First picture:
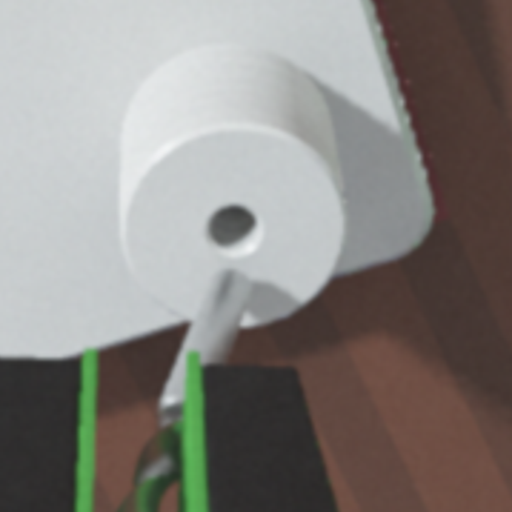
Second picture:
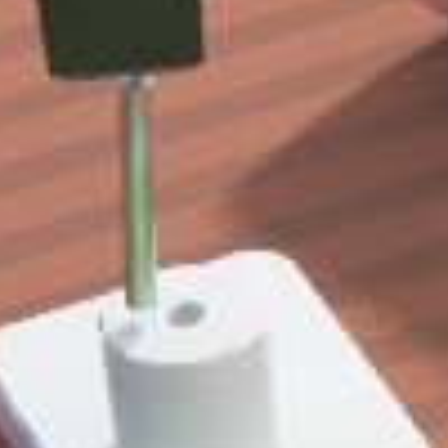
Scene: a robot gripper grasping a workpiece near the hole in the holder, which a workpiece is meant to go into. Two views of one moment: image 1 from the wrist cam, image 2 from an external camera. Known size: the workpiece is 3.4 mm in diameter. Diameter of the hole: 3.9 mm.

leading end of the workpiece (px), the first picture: [231, 287]
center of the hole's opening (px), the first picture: [233, 230]
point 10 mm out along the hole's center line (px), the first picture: [238, 288]
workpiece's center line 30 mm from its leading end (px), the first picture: [167, 451]
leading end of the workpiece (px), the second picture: [141, 306]
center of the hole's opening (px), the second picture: [184, 313]
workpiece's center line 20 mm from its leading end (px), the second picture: [136, 123]
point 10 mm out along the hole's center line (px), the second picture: [174, 232]
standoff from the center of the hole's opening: 1.4 mm
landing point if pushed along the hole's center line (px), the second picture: [142, 317]
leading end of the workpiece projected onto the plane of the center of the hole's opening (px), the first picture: [230, 279]
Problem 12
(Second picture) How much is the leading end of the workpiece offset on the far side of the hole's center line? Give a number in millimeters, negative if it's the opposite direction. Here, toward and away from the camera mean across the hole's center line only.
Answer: +0.3
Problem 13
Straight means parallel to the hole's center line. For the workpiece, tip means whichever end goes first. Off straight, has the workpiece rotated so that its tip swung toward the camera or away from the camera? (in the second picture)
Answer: Toward the camera
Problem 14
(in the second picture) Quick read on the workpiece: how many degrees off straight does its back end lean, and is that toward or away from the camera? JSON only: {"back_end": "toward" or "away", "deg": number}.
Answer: {"back_end": "away", "deg": 10}
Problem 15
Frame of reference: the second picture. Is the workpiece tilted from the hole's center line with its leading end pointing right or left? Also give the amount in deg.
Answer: left, 5°
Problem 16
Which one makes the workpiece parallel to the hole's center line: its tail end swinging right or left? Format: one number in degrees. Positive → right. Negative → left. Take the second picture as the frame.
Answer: -5
